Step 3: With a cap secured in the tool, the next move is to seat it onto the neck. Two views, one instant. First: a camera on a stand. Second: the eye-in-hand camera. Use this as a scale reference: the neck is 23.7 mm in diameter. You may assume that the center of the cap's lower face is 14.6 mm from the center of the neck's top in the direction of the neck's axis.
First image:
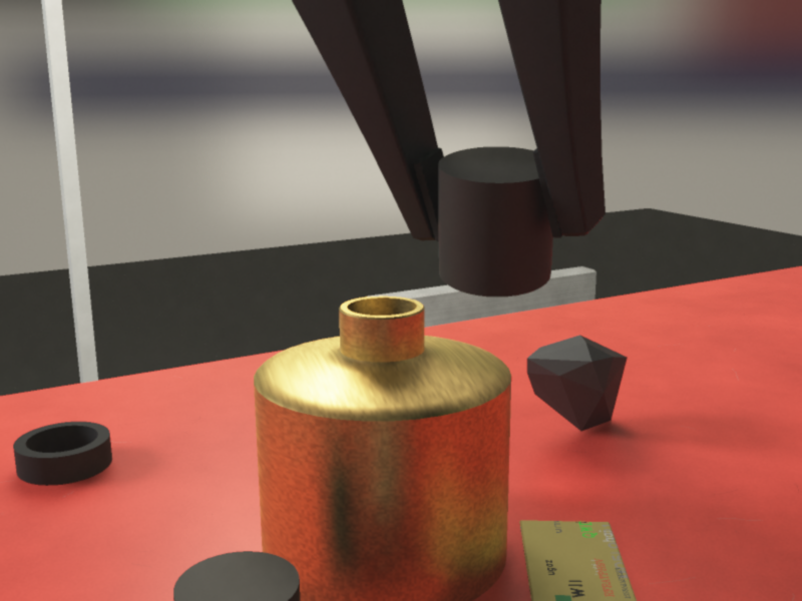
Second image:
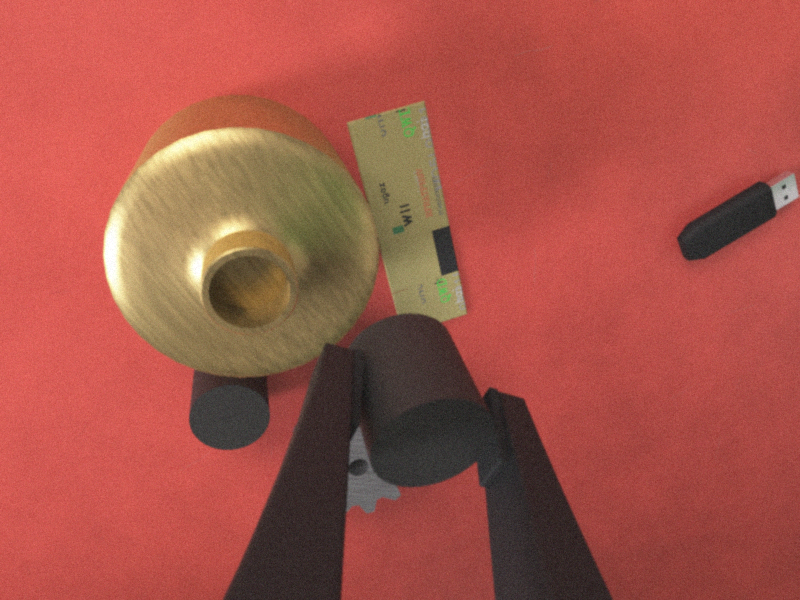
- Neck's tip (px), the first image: (381, 306)
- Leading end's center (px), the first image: (494, 273)
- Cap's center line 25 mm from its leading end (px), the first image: (497, 176)
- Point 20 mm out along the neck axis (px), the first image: (381, 235)
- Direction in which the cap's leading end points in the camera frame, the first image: [0.02, 0.89, 0.45]
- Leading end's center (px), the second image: (398, 357)
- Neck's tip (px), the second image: (250, 292)
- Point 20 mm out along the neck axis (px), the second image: (252, 331)
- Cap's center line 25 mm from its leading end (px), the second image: (428, 433)
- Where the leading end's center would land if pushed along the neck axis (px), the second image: (386, 329)
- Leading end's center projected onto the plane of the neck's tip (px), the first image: (493, 329)
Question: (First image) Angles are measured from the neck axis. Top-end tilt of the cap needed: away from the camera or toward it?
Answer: The top end needs tilting 12° away from the camera.
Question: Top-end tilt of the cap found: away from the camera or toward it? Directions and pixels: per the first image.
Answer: The top end is tilted 12° toward the camera.
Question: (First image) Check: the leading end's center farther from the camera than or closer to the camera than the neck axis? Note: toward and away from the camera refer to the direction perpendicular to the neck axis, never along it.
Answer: Closer
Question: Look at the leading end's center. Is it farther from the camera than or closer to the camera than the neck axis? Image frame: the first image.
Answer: Closer
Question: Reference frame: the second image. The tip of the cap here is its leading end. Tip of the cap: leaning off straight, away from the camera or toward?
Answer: Toward
